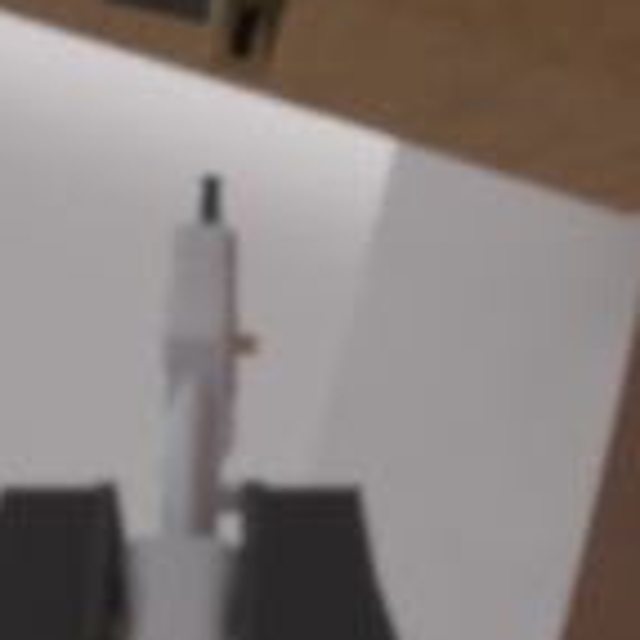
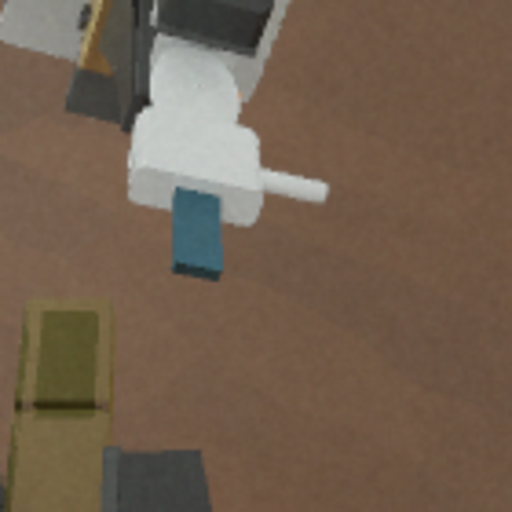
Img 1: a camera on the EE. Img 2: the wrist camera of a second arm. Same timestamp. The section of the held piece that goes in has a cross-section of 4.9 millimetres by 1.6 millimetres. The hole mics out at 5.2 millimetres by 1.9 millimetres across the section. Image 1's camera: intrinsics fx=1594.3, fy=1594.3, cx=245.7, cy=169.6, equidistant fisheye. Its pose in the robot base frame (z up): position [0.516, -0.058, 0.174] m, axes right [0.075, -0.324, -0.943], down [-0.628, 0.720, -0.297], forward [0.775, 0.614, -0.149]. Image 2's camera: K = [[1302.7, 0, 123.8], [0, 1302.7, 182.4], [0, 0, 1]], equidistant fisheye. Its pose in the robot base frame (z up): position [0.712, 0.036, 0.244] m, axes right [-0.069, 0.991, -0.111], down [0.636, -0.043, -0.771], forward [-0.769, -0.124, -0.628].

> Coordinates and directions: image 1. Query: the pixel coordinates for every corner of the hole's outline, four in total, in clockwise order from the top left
(243, 4), (265, 9), (248, 61), (227, 56)
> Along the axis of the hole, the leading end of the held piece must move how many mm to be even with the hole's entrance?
6.9 mm
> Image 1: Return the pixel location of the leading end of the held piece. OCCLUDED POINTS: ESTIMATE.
(212, 197)
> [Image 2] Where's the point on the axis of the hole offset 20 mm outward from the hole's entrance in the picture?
(80, 190)
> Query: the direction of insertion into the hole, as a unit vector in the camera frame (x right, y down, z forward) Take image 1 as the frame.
[0.02, -0.60, 0.80]
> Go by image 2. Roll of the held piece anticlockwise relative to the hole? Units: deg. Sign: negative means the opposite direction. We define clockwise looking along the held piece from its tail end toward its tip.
+16
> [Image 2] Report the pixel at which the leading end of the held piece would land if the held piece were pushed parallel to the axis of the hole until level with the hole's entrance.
(198, 319)
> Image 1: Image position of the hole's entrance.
(246, 33)
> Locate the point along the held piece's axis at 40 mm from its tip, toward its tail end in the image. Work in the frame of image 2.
(194, 58)
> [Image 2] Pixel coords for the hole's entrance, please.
(70, 317)
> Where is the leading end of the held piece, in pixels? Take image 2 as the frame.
(196, 272)
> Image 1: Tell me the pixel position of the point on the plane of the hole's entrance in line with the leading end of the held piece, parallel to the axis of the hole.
(215, 148)
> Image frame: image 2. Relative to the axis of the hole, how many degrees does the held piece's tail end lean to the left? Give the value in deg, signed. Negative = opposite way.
-1
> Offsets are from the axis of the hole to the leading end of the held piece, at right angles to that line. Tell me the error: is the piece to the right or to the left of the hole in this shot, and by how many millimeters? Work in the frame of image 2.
To the right, 12.2 millimeters
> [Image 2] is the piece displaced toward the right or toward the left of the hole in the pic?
toward the right
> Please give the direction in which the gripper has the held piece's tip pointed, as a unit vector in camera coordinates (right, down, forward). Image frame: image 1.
[0.03, -0.61, 0.79]
